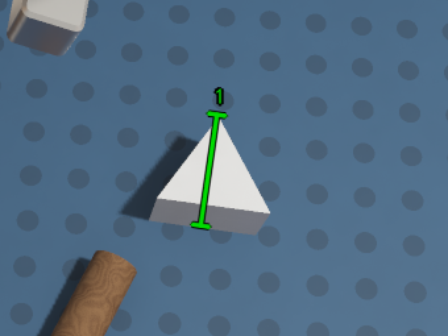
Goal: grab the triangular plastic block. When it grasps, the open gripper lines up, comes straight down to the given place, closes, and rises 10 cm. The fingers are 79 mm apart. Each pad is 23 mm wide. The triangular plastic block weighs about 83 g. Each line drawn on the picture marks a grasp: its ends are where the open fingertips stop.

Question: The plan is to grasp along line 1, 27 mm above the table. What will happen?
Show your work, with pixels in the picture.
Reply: Open fingertips: (200, 225) and (217, 114)
Way in: clear.
The fingers overlap it by 15 mm from their tips.
Width at the pads: 60 mm
Once gripped, the pads press on it head-on.
Weight: about 83 g
Center of mass: (209, 188), 10 mm horizontally from the middle of where it's gripped
The pads can hold that.
Answer: It's held firmly, and lifts cleanly.
